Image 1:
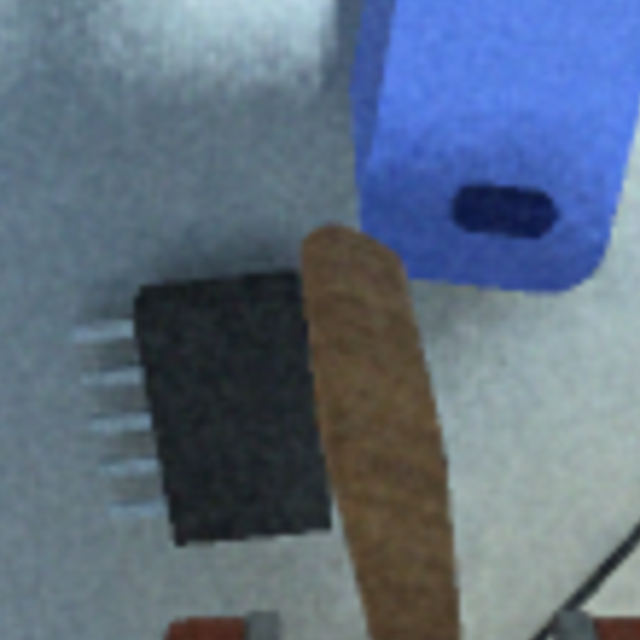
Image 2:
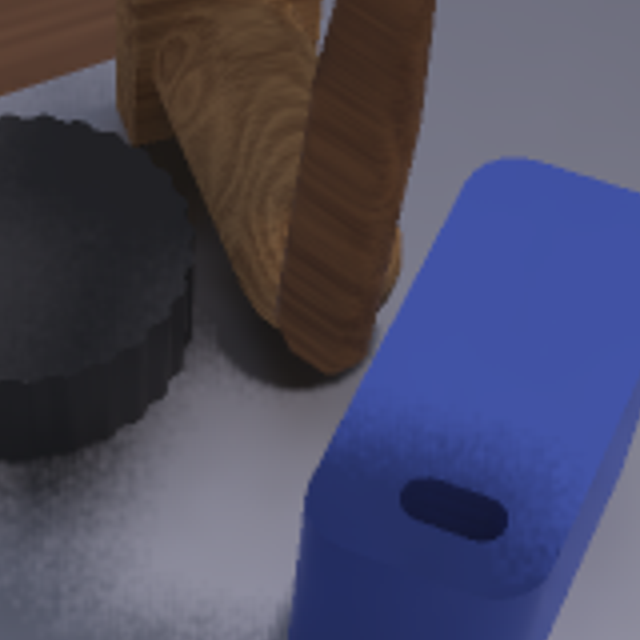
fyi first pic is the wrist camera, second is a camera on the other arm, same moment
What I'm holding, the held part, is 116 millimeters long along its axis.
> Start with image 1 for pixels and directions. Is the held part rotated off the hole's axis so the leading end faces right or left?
Left

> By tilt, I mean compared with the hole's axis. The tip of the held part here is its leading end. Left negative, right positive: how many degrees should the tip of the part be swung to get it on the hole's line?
3°

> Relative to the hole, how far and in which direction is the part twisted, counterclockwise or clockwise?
It's twisted 16° clockwise.

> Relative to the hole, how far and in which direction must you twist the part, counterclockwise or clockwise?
Twist it 16° counterclockwise.

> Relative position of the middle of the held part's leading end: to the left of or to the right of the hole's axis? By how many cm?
1.8 cm left

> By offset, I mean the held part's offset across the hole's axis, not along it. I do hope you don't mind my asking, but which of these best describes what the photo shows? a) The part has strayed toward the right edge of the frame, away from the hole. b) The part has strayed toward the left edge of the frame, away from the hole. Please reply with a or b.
b

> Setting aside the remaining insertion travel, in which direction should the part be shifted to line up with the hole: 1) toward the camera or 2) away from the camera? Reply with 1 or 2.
2

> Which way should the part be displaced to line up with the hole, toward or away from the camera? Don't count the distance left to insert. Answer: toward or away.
away

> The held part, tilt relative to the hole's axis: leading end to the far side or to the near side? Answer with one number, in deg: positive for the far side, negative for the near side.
-1
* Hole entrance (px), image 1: [503, 211]
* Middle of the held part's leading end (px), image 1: [349, 242]
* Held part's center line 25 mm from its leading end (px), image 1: [370, 365]
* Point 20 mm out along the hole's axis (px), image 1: [524, 293]
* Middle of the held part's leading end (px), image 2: [317, 353]
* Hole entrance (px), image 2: [453, 509]
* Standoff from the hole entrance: 1.6 cm
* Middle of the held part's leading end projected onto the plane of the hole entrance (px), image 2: [306, 444]
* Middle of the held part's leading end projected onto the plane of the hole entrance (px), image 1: [345, 179]

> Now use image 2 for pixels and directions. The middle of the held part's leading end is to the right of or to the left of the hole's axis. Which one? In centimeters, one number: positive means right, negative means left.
-1.8

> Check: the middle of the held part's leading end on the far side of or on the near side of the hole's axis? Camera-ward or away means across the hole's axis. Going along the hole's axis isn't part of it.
Far side

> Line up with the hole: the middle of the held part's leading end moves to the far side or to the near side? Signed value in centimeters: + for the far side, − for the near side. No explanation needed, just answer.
-0.6

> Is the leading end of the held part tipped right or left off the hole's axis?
Left

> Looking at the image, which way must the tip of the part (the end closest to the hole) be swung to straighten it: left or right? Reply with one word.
right
